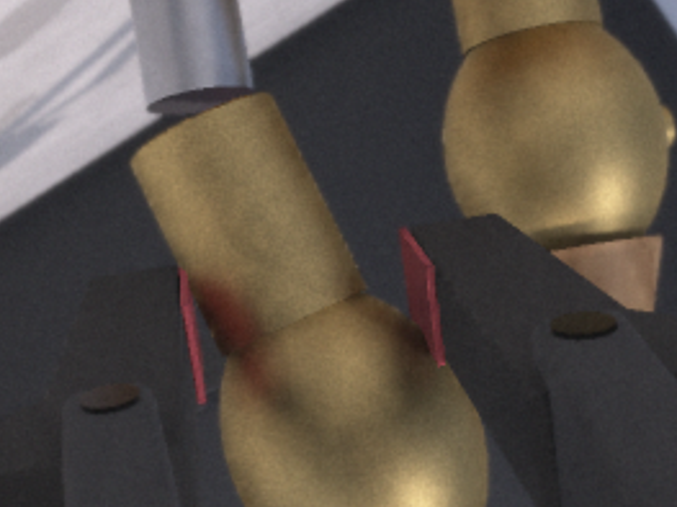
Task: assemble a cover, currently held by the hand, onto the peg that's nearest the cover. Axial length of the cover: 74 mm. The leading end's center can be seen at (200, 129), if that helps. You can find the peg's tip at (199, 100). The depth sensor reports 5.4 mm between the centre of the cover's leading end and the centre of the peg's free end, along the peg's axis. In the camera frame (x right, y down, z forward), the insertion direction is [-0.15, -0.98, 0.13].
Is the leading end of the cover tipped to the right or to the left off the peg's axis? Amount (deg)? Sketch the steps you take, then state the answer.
Leading end at (200, 129)
30 mm back along its center line: (324, 383)
If it were straight, that would be at (245, 407)
The difference has a component of 81.1 px to the right
At about 9.63 px/mm, that's 81.1 / 9.63 = 8.4 mm
Its rear end leans asin(8.4 / 30) = 16° that way, so its leading end points to the left
Final answer: left, 16 degrees
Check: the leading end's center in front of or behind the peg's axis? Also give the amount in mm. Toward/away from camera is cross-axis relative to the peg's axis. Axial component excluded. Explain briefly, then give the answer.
Leading end at (200, 129), peg at (199, 100)
Gap along the axis ≈ 5.4 mm
Pushed straight on, it lands at (192, 80)
Its miss has a component of 21.3 px toward the viewer
Scale that way ≈ 1.93 px/mm
Offset = 21.3 / 1.93 = 11.0 mm
Final answer: in front, 11.0 mm
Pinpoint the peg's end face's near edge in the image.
(198, 89)
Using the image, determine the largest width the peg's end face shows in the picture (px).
109 px
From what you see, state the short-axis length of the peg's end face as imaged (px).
23 px
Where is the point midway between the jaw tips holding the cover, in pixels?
(298, 291)
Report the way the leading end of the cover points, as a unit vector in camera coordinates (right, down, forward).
[-0.42, -0.89, 0.15]
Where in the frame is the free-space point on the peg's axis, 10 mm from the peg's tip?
(213, 184)
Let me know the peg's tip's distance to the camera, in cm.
15.3 cm
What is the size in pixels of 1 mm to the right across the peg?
8.6
